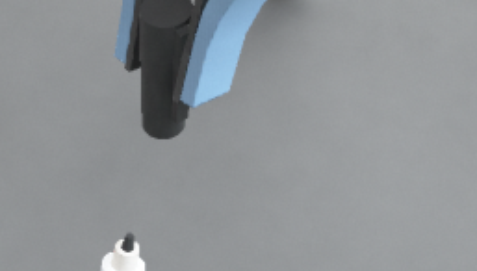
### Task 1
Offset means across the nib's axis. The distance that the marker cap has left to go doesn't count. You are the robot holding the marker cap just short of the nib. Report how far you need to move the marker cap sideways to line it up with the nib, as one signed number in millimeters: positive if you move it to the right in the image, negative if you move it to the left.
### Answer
-2.6 mm
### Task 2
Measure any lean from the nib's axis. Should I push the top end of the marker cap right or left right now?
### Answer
Right
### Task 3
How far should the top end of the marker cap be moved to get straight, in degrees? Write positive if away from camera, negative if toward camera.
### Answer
+18.2°
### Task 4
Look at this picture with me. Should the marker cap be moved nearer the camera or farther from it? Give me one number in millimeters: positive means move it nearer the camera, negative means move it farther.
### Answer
+17.5 mm
